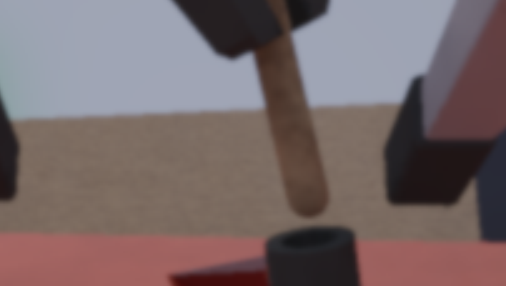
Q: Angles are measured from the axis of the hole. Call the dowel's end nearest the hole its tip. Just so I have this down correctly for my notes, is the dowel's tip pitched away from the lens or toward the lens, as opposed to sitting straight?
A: Toward

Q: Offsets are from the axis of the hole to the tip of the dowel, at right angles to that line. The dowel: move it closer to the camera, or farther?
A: Closer

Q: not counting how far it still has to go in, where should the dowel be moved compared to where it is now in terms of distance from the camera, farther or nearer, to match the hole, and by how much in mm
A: nearer, 9.3 mm

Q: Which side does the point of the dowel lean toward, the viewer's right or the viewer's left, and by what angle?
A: The viewer's right, 6°

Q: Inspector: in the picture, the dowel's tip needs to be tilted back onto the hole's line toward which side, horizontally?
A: Left

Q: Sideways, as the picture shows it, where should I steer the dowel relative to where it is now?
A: Further left
